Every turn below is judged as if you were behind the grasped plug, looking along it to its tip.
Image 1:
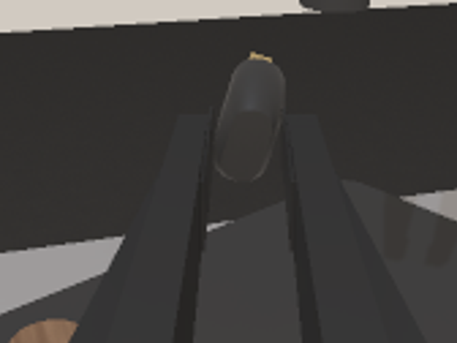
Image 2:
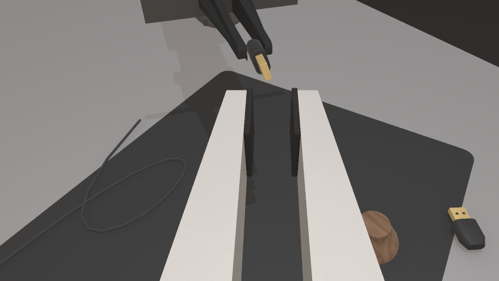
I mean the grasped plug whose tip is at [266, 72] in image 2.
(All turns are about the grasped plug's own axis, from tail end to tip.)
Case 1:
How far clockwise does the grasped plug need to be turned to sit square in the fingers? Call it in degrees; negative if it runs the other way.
-17
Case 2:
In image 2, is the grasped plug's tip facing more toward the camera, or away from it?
Toward
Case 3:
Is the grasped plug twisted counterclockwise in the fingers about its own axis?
No
